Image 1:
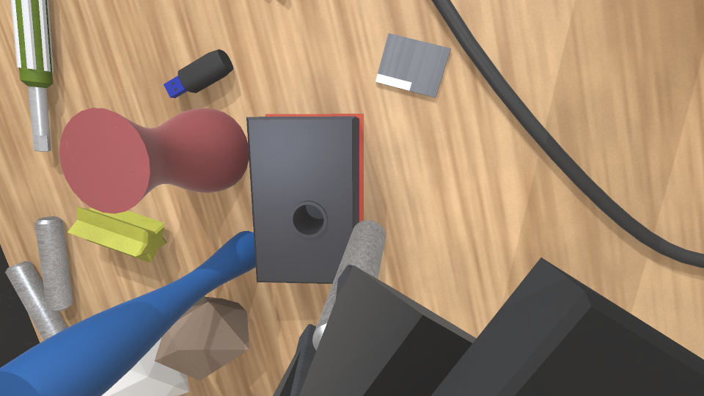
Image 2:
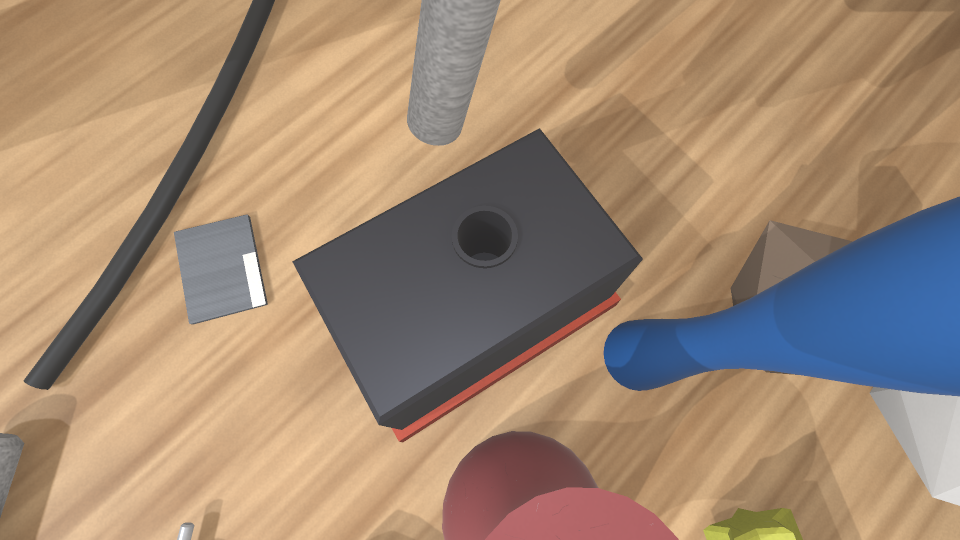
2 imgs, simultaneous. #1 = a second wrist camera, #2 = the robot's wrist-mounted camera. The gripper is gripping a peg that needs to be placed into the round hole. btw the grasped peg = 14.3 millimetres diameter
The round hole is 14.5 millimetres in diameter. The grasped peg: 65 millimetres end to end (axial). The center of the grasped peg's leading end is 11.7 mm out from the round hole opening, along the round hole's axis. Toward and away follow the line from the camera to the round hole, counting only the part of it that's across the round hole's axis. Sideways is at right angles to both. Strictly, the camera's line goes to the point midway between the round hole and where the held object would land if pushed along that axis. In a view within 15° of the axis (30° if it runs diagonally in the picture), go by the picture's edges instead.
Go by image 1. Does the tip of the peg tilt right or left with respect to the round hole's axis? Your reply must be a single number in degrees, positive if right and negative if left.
1

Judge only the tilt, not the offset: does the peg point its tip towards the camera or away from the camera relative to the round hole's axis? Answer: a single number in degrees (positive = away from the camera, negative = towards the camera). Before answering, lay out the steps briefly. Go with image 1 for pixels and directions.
If it were straight, the peg would be seen about 17° from end-on
It's seen about 29° from end-on
Its tail end leans 29 - 17 = 12° away from the camera, so its tip points towards the camera
=> -12
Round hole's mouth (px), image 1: (308, 219)
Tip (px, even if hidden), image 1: (369, 233)
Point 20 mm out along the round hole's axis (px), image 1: (298, 232)
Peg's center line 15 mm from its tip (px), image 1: (364, 251)
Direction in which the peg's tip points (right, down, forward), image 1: [0.17, -0.38, 0.91]
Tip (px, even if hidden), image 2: (433, 126)
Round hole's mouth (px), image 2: (484, 235)
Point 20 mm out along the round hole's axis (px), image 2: (485, 198)
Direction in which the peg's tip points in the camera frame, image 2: [-0.23, 0.34, 0.91]
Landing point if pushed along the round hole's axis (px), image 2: (437, 152)
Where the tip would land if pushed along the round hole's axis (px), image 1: (370, 225)
